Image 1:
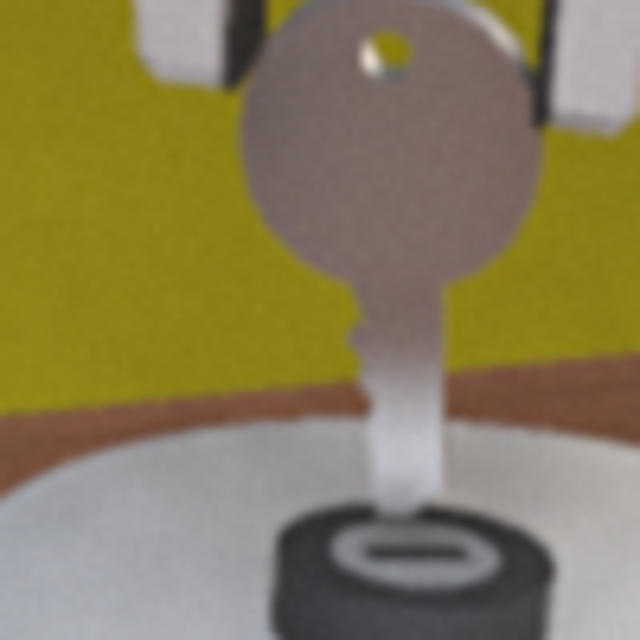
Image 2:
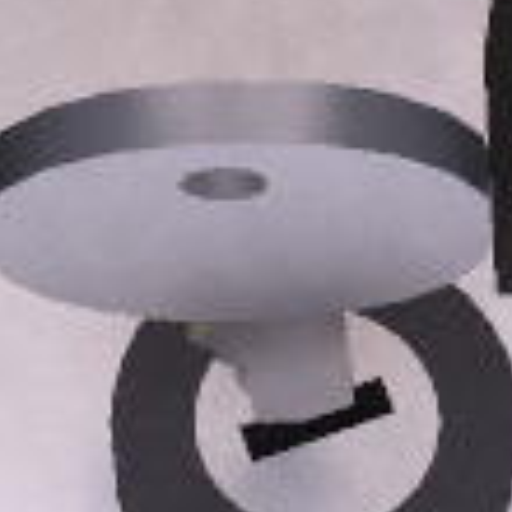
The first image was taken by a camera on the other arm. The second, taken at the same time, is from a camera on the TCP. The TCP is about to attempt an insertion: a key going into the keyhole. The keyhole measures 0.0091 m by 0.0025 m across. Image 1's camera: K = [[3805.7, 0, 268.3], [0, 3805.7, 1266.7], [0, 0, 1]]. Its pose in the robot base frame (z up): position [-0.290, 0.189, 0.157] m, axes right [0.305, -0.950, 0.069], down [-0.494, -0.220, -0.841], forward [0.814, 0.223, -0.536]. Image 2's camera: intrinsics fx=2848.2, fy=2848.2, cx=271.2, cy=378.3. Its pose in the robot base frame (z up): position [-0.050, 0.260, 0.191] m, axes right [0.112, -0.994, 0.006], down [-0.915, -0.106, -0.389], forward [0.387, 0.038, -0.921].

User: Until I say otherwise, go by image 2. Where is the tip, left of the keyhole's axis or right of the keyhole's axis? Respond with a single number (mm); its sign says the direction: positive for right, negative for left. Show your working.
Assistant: Tip at (282, 406), keyhole at (317, 419)
Gap along the axis ≈ 3.9 mm
Pushed straight in, it lands at (281, 430)
Its miss has a component of 35.1 px left
Scale that way ≈ 16.78 px/mm
Offset = 35.1 / 16.78 = 2.1 mm
Final answer: -2.1

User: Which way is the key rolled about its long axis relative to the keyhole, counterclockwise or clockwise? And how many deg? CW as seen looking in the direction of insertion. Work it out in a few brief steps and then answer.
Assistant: Across its tip, its midline runs from (260, 407) to (304, 405)
Matched to the keyhole, that would run from (261, 414) to (302, 398)
So it's rolled about 20° clockwise
Final answer: 20 deg clockwise

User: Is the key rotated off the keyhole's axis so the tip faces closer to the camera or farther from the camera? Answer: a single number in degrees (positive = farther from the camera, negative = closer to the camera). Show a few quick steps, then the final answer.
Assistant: Tip at (282, 406)
30 mm back along its center line: (241, 231)
If it were straight, that would be at (288, 171)
The difference has a component of 59.7 px closer to the camera
At about 18.53 px/mm, that's 59.7 / 18.53 = 3.2 mm
Its back end leans asin(3.2 / 30) = 6° that way, so its tip points farther from the camera
Final answer: 6

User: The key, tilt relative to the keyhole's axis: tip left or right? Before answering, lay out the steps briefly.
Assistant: Tip at (282, 406)
30 mm back along its center line: (241, 231)
If it were straight, that would be at (288, 171)
The difference has a component of 43.6 px left
At about 20.65 px/mm, that's 43.6 / 20.65 = 2.1 mm
Its back end leans asin(2.1 / 30) = 4° that way, so its tip points right
Final answer: right

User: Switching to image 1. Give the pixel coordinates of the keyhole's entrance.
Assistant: (415, 553)

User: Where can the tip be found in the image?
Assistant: (393, 511)

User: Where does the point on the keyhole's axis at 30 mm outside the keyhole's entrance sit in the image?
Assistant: (448, 212)

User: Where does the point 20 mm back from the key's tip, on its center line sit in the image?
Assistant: (392, 291)

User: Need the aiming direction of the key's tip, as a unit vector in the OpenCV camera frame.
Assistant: [0.03, 0.79, 0.61]

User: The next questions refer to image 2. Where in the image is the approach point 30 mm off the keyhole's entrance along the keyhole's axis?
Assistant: (329, 194)

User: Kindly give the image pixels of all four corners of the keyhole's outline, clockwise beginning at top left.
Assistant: (238, 427), (380, 376), (395, 412), (252, 463)

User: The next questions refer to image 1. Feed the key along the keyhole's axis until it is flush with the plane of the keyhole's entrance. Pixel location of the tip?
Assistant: (390, 553)

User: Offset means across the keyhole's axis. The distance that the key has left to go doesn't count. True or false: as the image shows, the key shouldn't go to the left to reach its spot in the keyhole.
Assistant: True

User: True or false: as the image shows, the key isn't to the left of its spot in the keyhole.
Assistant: False
